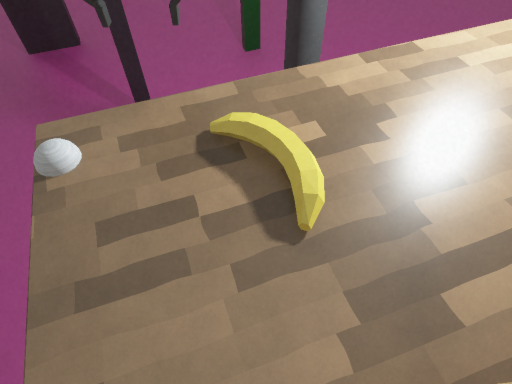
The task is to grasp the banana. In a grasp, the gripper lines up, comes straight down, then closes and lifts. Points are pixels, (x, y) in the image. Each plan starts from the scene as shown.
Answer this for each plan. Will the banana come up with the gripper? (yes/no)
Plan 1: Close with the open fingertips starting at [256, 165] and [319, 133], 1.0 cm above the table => yes
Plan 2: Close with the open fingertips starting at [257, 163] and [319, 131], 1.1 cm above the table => yes
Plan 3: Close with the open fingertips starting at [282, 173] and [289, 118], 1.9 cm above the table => no
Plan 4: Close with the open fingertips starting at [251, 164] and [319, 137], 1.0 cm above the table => yes
